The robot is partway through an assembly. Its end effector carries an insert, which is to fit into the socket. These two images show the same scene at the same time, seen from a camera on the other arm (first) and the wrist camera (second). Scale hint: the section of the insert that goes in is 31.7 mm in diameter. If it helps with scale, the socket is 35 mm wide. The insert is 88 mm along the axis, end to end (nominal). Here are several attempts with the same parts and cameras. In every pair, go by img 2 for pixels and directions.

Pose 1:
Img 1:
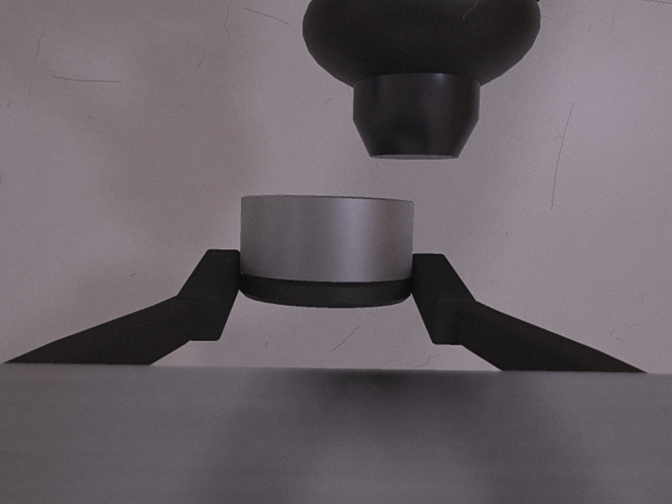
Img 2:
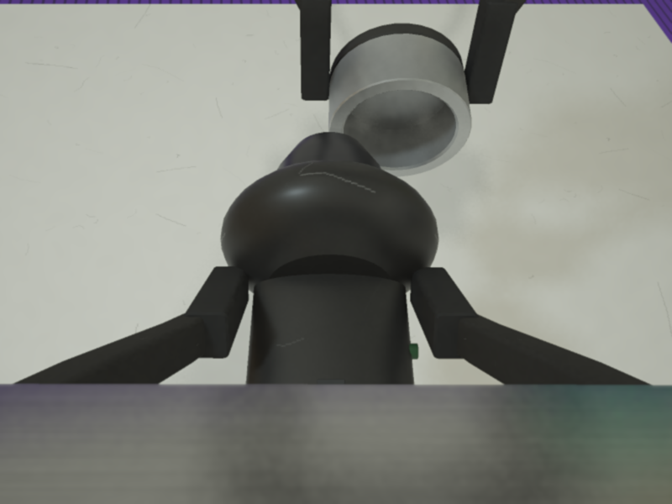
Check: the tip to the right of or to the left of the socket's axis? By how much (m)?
0.021 m left
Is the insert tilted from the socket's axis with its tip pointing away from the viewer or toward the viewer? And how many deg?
3° away
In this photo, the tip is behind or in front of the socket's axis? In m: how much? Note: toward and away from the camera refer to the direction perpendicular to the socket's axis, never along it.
0.003 m in front
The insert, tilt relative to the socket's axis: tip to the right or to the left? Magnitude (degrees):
1° left
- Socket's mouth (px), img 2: [399, 133]
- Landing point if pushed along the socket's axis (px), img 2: [329, 130]

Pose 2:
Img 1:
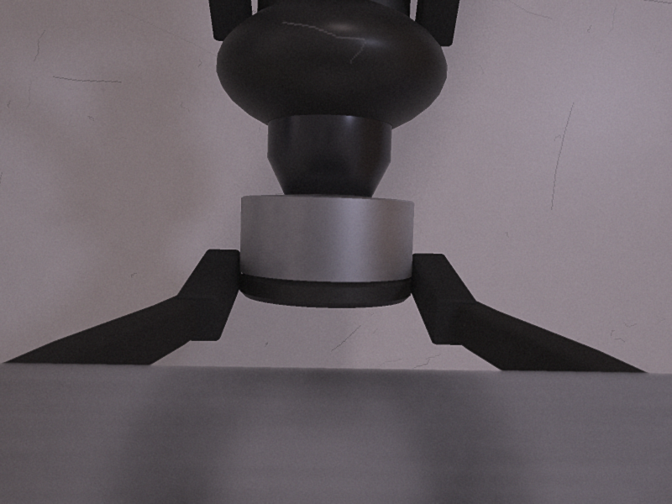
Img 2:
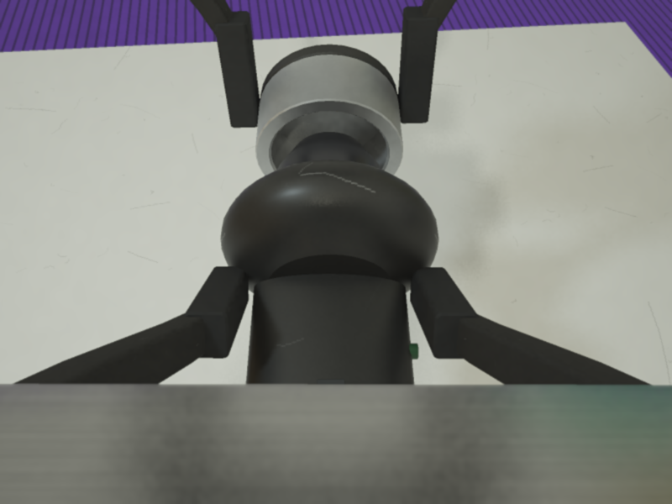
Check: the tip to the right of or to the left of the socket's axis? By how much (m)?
0.000 m
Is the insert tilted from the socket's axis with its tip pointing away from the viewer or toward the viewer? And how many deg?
0°
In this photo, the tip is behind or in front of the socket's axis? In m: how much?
0.000 m
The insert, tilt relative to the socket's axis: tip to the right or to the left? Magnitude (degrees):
0°
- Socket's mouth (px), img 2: [329, 157]
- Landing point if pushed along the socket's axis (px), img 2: [329, 157]

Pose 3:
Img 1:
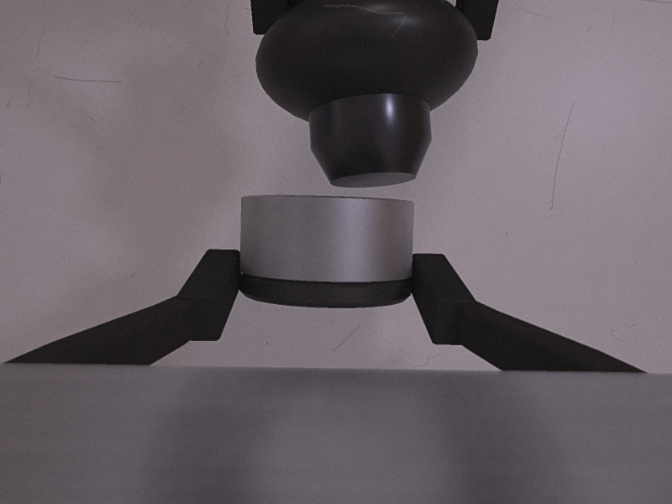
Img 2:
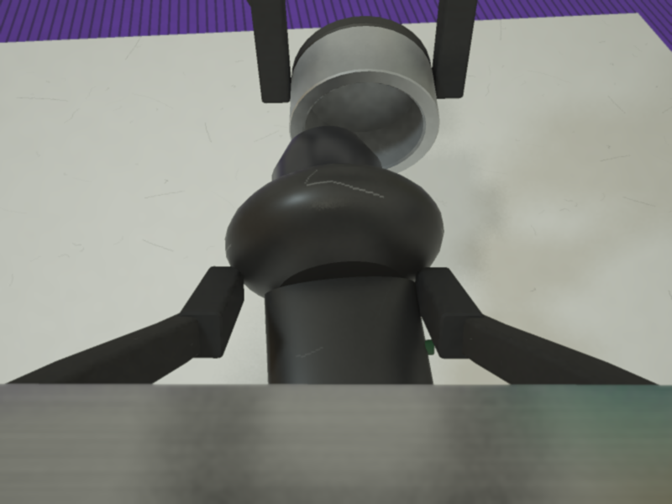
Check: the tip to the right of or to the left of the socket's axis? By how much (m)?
0.012 m left
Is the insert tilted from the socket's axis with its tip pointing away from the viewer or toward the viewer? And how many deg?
6° toward
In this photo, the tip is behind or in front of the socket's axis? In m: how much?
0.002 m behind
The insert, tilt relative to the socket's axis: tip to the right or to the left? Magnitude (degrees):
5° left
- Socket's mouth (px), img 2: [363, 131]
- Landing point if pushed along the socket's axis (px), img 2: [324, 138]
